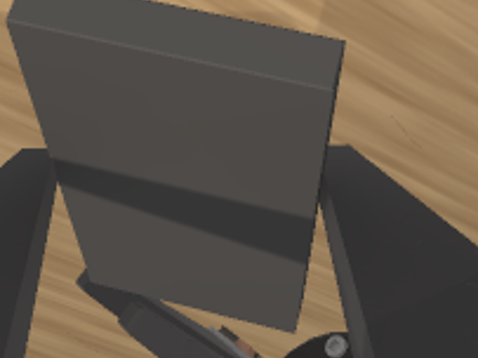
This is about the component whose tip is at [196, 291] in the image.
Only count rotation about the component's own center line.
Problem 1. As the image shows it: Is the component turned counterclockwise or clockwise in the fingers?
clockwise
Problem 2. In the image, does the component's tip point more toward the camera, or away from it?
away
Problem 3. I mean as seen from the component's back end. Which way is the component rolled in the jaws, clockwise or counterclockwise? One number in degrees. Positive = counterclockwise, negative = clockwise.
-16
